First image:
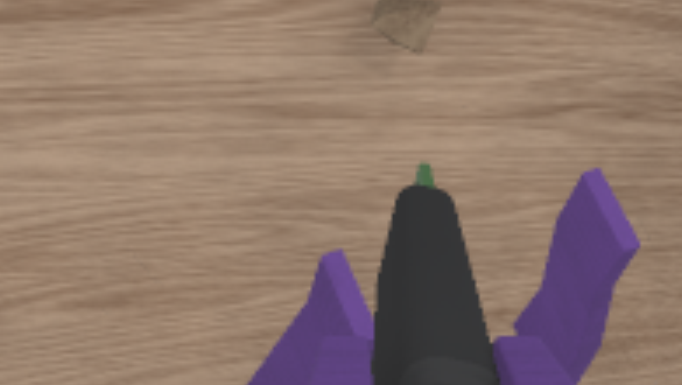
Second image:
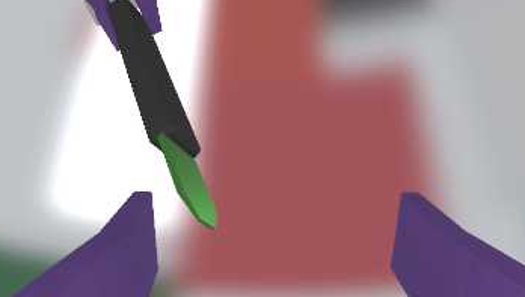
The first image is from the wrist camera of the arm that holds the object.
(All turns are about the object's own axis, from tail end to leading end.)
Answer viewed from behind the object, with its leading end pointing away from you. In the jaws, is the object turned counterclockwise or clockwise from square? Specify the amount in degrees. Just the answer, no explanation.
12° clockwise

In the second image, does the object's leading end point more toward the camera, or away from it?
toward

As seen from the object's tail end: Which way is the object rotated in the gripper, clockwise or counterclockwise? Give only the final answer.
clockwise

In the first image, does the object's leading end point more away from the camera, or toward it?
away

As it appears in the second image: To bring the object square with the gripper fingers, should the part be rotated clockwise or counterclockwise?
clockwise

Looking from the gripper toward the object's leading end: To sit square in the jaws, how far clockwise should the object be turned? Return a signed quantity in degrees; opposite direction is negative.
-12
